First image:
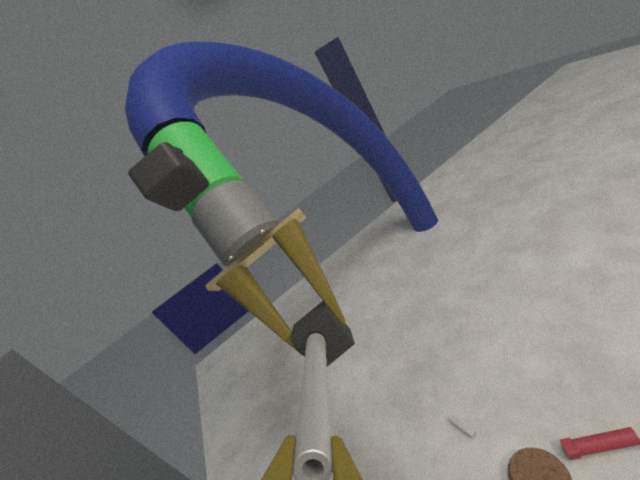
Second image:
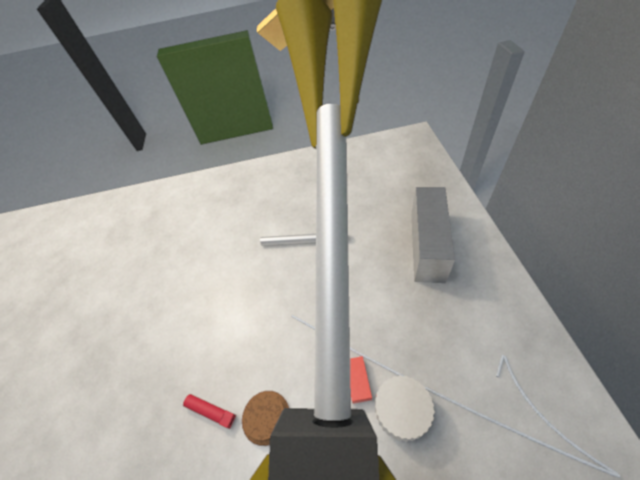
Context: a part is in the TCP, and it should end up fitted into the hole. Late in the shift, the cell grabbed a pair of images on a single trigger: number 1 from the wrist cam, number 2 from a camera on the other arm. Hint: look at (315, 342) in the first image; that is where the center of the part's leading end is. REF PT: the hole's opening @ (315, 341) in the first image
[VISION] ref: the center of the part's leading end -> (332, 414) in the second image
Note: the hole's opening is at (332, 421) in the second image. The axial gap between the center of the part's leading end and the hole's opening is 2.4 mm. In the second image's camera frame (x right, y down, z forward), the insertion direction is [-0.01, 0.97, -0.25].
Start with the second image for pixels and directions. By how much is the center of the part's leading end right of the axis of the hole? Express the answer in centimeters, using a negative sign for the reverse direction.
-0.01
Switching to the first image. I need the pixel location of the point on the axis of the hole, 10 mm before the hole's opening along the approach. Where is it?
(315, 345)
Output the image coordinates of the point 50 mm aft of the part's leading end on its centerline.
(315, 369)
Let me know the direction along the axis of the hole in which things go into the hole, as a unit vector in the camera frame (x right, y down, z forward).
[0.00, -0.03, 1.00]
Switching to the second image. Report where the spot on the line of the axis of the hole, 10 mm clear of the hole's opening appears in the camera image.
(332, 393)
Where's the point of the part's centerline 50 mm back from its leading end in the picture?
(332, 286)
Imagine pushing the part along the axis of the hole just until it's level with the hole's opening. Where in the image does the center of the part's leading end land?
(332, 421)
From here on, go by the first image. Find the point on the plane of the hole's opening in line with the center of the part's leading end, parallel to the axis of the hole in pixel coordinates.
(316, 341)
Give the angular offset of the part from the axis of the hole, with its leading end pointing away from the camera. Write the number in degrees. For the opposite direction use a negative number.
0
